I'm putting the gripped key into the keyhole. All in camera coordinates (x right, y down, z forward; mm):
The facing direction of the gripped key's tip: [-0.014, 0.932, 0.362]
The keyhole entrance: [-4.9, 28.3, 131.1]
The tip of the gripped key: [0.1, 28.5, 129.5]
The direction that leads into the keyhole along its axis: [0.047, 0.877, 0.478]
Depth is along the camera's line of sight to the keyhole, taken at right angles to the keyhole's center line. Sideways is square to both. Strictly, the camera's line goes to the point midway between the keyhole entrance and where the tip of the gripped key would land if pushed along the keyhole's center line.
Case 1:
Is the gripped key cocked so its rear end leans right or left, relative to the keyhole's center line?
right

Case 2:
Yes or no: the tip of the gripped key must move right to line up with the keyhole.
no

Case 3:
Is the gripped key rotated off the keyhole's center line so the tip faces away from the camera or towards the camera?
towards

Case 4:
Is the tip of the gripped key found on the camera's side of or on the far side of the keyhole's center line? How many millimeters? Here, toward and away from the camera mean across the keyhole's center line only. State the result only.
camera's side, 1.8 mm
